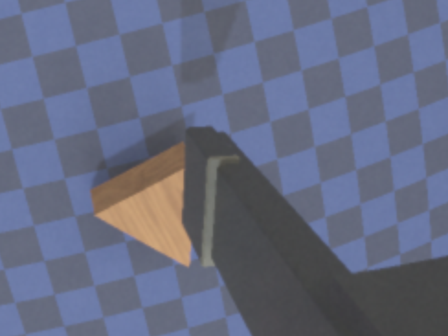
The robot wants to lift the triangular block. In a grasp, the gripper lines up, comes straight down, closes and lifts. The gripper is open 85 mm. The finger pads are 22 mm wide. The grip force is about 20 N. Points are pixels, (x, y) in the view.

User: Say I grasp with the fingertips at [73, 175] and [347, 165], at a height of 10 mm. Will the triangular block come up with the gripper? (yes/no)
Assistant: yes
